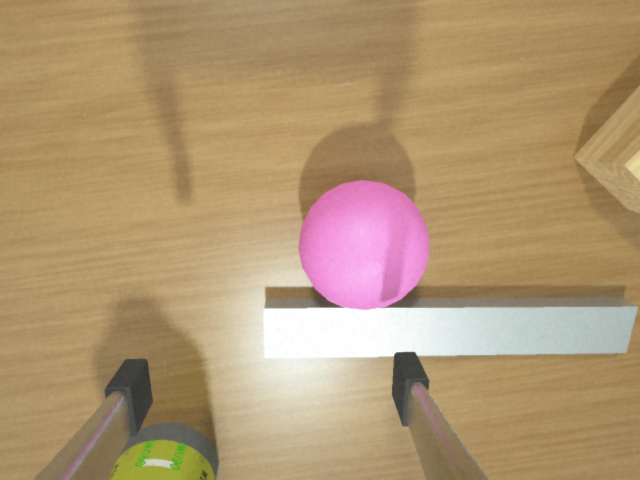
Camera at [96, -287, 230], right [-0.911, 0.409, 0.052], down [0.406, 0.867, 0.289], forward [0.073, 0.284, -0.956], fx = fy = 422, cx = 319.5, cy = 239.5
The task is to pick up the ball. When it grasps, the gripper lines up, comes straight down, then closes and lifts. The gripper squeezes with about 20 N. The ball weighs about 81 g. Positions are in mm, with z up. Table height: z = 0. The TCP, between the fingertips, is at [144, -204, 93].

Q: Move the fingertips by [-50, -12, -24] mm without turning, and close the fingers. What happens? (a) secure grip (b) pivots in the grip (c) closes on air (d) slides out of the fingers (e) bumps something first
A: c

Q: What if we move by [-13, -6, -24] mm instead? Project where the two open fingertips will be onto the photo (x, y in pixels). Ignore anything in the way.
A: [191, 323] and [404, 318]

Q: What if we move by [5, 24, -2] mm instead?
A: [174, 429] and [402, 421]
